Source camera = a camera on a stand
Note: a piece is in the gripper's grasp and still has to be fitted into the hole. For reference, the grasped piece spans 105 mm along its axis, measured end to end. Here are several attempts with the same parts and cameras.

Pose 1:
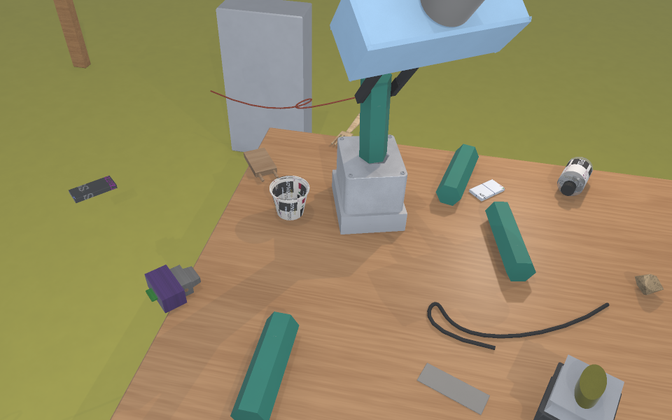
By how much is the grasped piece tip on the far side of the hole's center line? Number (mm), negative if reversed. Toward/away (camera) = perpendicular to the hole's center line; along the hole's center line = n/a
-6

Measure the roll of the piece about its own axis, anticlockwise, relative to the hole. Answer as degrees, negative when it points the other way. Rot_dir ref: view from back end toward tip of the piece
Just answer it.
4

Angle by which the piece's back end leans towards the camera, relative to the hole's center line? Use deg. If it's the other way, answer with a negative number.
5

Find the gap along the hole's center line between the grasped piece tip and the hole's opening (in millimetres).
5

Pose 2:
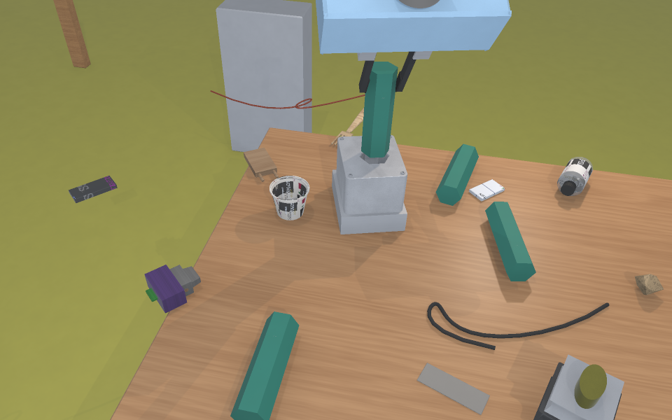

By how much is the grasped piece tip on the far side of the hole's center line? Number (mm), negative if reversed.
0

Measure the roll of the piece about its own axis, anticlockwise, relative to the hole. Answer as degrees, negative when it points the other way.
0

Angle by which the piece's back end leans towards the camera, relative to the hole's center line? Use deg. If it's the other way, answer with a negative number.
0

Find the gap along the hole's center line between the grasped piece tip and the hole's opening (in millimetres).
8

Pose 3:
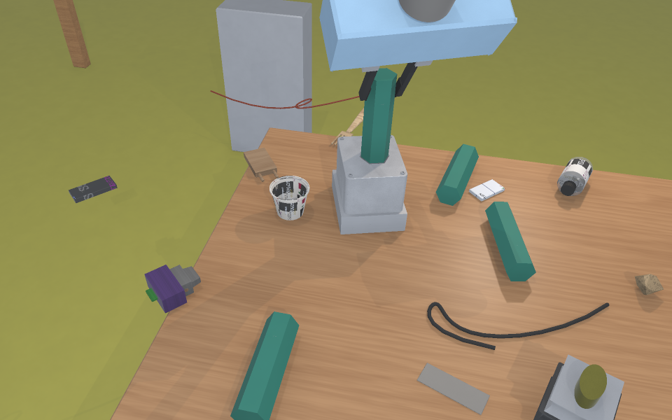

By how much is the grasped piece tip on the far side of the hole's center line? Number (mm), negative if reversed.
0

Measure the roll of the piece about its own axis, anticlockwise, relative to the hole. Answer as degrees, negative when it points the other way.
0

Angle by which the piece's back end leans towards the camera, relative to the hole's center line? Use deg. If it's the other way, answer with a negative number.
0

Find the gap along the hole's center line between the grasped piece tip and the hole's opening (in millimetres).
0

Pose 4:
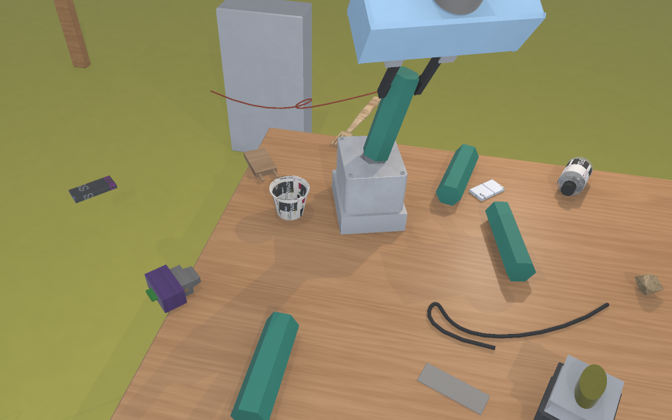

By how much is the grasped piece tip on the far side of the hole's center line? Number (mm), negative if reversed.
-3

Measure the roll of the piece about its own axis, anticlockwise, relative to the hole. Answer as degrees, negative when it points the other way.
22

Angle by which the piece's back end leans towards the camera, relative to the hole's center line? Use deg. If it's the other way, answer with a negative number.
-4

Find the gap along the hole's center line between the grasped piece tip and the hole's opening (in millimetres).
5

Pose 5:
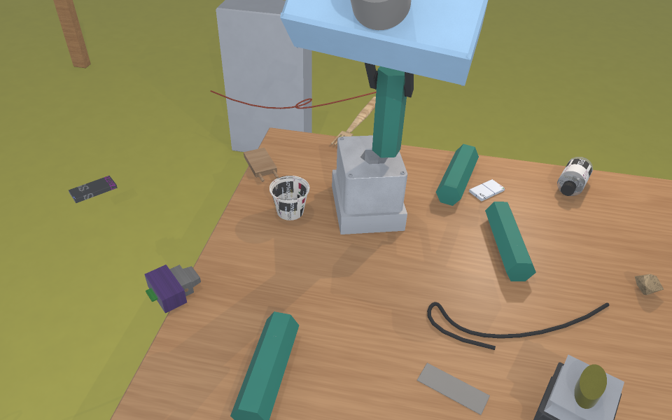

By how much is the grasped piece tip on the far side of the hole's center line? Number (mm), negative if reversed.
-8

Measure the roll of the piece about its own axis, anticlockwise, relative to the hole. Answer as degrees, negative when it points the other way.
-2

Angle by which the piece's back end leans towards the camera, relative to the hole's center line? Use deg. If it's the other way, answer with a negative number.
4

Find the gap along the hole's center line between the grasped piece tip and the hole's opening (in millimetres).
15

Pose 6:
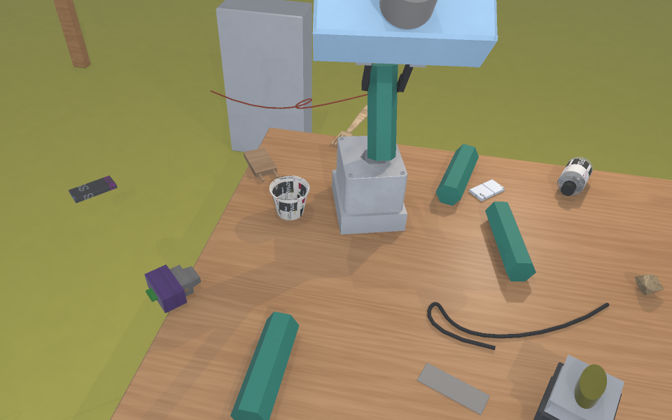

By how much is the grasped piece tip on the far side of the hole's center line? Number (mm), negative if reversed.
-10

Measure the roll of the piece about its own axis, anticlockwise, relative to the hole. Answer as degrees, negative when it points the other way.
-3

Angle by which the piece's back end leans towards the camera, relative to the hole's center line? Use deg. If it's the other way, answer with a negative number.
-19

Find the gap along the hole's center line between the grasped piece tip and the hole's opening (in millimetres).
6

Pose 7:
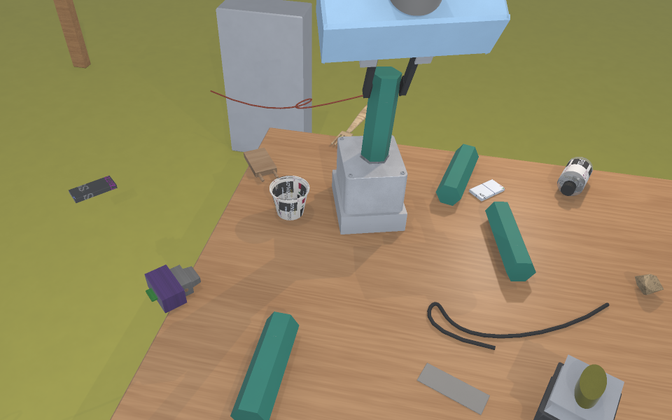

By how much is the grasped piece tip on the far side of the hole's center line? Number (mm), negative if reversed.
0

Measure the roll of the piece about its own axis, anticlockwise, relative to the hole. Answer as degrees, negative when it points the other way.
0

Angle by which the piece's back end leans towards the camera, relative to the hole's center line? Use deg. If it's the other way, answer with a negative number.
-1

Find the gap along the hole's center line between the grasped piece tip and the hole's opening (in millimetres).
2

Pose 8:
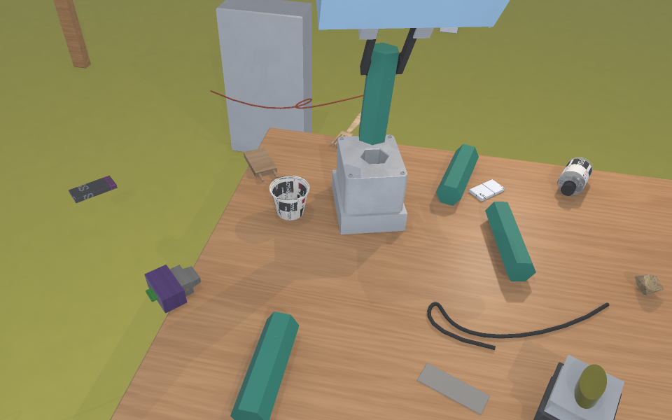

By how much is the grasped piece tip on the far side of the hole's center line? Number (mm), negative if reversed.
-7

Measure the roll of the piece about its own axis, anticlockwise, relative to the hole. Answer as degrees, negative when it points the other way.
24

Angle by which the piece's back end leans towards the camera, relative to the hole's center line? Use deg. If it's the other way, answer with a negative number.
-4

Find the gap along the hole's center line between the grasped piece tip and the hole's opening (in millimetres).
30
